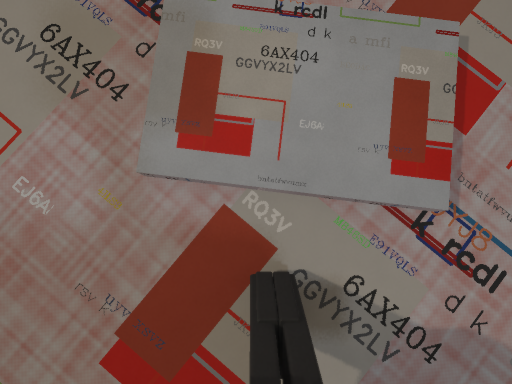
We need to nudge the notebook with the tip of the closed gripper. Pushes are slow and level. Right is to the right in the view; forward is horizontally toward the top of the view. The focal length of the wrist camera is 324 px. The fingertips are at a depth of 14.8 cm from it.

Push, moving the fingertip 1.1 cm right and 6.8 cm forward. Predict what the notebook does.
It slides along with almost no turn.

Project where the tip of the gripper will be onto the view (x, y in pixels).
[294, 149]

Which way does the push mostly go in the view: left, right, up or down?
up
